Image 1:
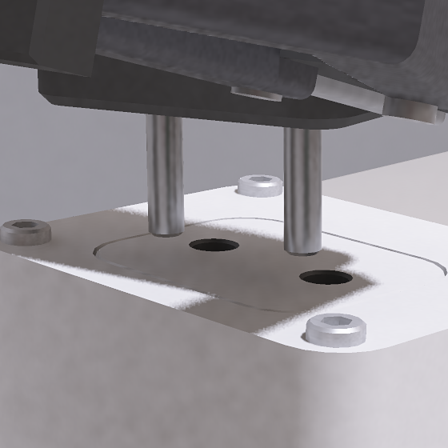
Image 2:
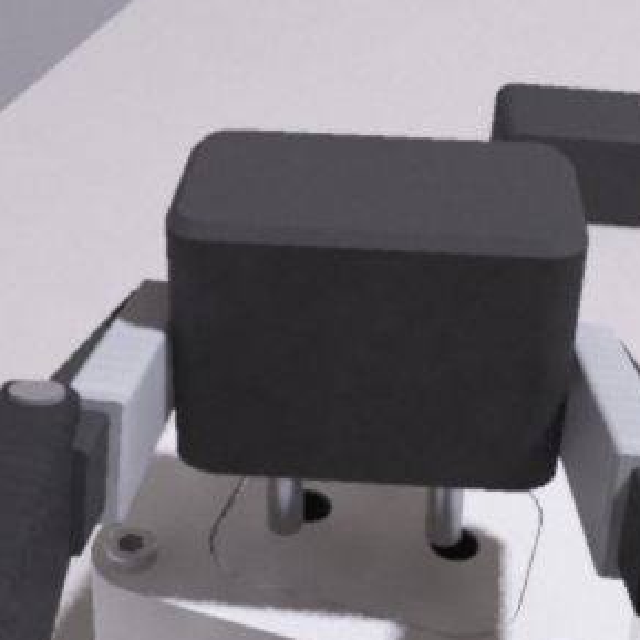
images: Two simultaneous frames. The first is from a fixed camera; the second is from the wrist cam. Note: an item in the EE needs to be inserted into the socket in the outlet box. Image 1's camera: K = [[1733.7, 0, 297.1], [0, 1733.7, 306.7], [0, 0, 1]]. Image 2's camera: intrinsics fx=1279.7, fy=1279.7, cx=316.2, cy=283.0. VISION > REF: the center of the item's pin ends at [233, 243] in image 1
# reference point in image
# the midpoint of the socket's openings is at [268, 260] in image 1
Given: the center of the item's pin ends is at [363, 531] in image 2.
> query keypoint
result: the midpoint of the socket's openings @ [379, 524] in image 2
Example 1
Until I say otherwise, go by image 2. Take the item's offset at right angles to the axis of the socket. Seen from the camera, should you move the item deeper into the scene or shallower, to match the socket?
Deeper
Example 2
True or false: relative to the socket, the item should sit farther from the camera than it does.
True
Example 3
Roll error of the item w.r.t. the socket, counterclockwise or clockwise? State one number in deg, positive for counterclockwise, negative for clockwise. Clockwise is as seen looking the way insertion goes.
14
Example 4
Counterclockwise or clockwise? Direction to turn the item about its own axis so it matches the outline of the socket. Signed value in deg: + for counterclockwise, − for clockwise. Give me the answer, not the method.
-14
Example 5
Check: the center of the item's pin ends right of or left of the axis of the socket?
left
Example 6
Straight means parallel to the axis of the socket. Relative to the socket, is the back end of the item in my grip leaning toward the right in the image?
No
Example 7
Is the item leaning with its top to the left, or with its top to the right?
Top to the left
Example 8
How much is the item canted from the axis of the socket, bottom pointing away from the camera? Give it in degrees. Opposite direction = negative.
-1
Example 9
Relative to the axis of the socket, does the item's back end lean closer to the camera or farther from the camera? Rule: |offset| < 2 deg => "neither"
neither
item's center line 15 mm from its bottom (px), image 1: [231, 116]
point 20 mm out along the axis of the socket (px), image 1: [272, 94]
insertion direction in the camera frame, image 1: [-0.03, 0.96, 0.29]
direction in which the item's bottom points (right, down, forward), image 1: [0.00, 0.97, 0.26]
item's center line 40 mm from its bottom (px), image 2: [376, 239]
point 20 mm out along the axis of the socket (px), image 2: [393, 394]
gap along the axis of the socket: 0.0028 m
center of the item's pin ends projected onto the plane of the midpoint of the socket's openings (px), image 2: [361, 549]
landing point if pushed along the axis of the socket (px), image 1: [232, 266]
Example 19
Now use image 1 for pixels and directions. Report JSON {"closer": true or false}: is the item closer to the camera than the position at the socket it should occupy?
{"closer": true}
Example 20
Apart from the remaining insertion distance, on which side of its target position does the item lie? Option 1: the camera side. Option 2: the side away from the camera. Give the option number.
1
